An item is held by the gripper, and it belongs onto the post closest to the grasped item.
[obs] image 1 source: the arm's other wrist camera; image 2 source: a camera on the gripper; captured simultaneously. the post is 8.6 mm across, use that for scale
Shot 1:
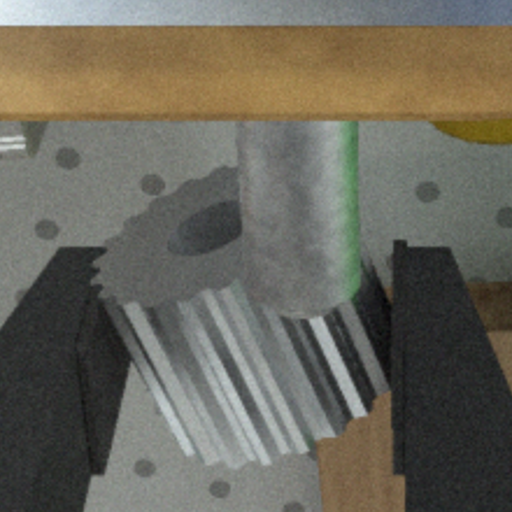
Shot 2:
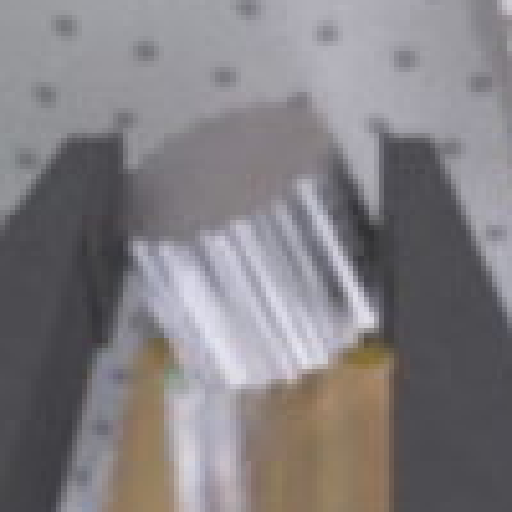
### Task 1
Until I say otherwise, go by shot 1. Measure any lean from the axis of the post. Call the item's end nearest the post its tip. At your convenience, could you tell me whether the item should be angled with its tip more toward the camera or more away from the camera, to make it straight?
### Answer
Toward

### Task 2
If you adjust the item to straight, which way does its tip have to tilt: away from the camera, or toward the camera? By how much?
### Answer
Toward the camera, 2.3 degrees

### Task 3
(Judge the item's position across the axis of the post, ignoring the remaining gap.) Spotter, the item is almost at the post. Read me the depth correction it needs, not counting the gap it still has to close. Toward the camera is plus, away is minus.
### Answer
-3 mm

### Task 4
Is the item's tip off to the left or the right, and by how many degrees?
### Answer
The left, 19.7°

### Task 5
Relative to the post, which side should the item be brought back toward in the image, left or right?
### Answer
Right
